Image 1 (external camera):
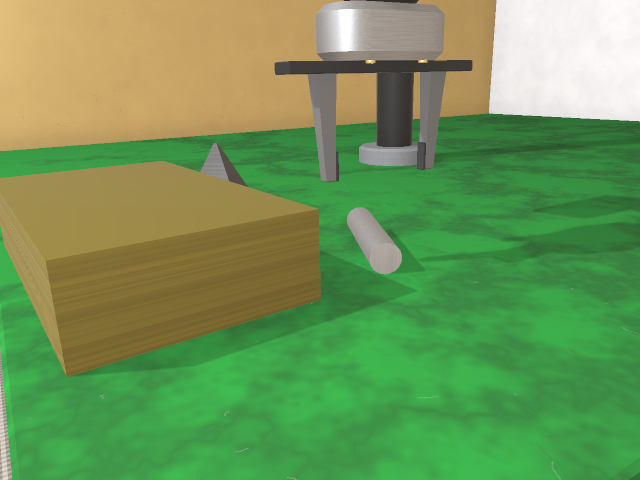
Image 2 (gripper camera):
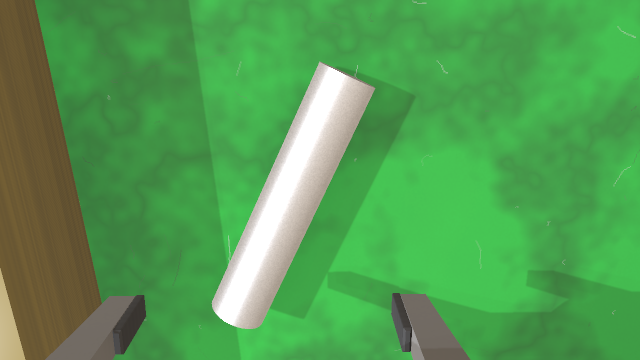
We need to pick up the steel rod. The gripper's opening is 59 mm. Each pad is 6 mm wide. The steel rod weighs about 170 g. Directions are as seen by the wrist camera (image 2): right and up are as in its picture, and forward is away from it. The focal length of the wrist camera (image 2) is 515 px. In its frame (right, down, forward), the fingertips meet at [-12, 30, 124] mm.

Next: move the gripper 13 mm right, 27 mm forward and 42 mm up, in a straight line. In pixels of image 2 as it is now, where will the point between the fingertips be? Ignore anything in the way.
[324, 139]

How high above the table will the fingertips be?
14 mm

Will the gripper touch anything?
No

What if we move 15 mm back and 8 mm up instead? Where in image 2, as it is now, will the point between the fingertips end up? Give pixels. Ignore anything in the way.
[262, 283]
